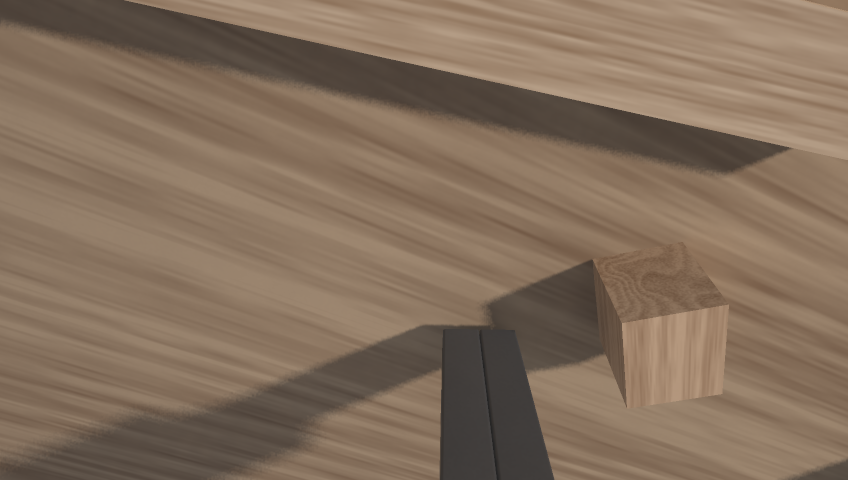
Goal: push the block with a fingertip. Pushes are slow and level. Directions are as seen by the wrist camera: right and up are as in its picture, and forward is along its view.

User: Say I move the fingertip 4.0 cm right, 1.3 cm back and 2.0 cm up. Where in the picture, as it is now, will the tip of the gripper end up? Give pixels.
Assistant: (654, 266)

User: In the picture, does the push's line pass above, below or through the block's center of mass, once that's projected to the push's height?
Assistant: Above it

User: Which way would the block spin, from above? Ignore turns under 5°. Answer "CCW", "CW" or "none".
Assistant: CW
